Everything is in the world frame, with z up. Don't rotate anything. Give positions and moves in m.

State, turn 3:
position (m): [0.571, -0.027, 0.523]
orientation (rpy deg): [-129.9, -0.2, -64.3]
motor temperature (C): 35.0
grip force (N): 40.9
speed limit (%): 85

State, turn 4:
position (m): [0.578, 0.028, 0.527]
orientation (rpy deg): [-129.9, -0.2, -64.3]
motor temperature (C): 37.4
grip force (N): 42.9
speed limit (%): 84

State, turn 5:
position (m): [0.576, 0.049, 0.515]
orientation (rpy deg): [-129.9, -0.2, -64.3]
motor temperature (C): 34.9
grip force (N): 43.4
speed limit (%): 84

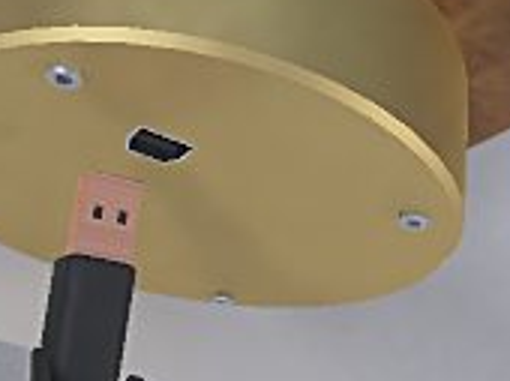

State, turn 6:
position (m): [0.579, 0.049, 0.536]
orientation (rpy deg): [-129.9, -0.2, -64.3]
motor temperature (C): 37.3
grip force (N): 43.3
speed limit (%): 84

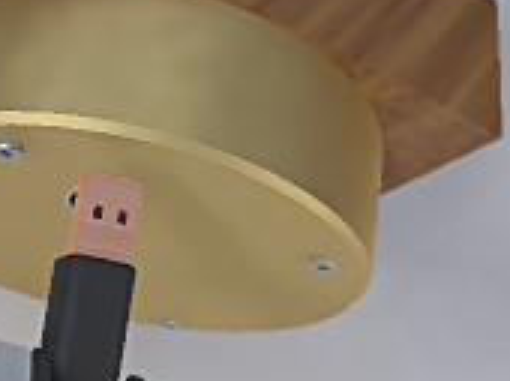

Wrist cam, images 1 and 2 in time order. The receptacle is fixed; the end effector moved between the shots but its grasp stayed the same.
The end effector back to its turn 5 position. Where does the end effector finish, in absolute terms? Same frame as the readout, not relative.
[0.576, 0.049, 0.515]
